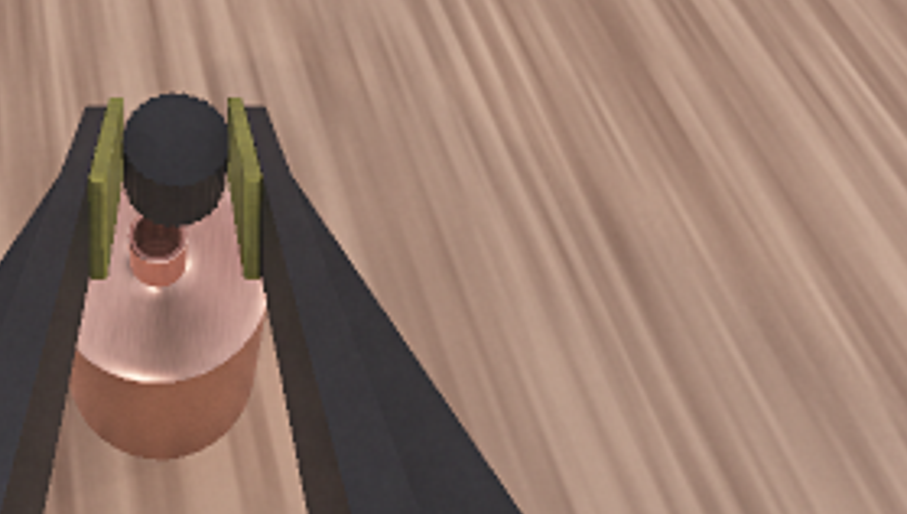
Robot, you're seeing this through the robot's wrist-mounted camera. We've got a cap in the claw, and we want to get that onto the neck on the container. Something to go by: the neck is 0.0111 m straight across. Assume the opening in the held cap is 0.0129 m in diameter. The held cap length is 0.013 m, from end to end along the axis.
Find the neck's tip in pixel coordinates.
(157, 234)
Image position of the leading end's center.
(174, 180)
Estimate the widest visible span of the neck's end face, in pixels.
60
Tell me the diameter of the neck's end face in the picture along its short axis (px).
55
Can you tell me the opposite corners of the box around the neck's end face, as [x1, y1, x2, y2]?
[127, 207, 187, 262]
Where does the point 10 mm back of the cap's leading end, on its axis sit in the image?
(176, 148)
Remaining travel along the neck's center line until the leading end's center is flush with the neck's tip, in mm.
28.2 mm
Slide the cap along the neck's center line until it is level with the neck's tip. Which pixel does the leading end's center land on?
(174, 257)
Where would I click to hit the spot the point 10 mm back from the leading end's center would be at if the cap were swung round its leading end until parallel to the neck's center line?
(174, 148)
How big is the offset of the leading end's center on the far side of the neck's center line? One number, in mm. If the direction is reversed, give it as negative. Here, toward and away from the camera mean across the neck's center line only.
-4.5
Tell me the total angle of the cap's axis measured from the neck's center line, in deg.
2
